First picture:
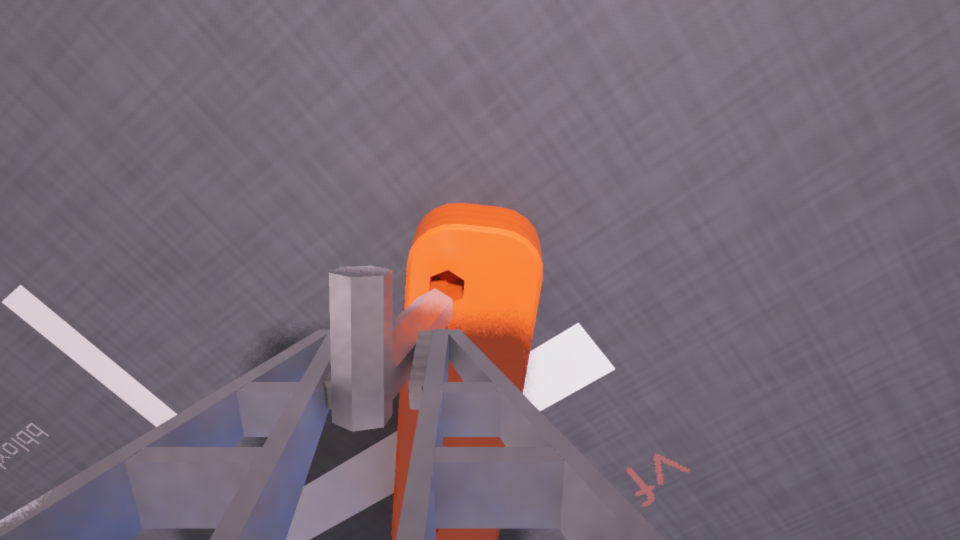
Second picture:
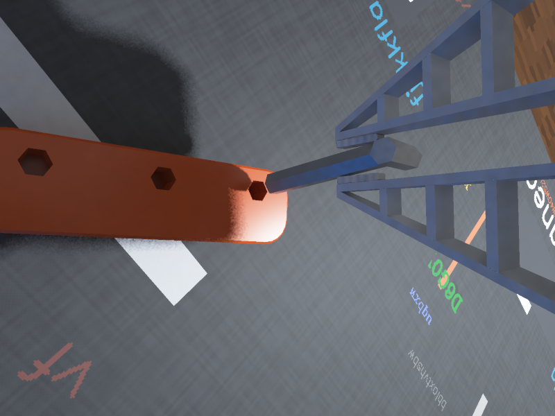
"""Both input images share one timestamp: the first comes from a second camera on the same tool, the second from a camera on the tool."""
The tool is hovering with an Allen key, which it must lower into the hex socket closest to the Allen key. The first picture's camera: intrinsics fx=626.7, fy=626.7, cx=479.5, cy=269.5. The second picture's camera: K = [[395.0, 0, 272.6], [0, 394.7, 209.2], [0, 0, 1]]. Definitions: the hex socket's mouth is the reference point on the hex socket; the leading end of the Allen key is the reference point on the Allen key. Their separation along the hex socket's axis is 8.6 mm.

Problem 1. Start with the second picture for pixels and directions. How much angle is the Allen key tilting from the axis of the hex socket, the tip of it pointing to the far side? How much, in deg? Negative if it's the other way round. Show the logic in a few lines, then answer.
Tip at (271,184)
30 mm back along its center line: (345,164)
If it were straight, that would be at (327,173)
The difference has a component of 22.2 px to the far side
At about 2.5 px/mm, that's 22.2 / 2.5 = 8.9 mm
Its tail end leans asin(8.9 / 30) = 17° that way, so its tip points to the near side
So: -17

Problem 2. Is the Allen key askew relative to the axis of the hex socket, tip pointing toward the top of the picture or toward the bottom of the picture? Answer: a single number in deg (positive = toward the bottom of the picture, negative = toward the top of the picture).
4

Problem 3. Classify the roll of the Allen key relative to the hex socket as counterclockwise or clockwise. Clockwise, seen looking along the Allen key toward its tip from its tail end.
counterclockwise

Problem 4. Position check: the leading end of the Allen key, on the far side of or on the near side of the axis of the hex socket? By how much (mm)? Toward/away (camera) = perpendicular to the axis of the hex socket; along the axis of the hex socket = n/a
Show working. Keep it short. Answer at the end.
The second picture: tip at (271,184), hex socket at (257,190)
The first picture: tip at (435,307), hex socket at (446,287)
Let g be the gap along the axis, d the offset away from the second picture's camera, and s the offset downward in the second picture
s ≈ -1.4 mm
In the second picture it looks 4.9 mm out along the axis: 0.52 g + 0.85 d + 0.01 s = 4.9
In the first picture it looks 4.2 mm out along the axis: 0.49 g - 0.83 d - 0.28 s = 4.2
Solving: g = 8.6 mm, d = 0.5 mm
So: 0.5 mm to the far side

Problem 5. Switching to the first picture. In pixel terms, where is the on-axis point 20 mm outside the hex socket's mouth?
(437,340)

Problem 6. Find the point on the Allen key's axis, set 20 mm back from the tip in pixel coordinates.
(410,336)

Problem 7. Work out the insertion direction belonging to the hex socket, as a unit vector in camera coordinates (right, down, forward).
[0.03, -0.45, 0.89]

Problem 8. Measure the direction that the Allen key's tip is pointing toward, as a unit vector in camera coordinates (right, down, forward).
[0.14, -0.18, 0.97]

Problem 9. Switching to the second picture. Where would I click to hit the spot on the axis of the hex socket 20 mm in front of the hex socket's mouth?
(289,185)

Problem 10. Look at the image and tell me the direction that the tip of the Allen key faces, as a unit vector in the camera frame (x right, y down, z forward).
[-0.75, 0.16, 0.64]

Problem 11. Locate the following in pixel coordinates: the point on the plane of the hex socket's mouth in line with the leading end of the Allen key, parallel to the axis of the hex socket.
(258,186)

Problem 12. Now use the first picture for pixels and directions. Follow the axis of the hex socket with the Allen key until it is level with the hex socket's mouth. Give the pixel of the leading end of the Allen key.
(439,286)
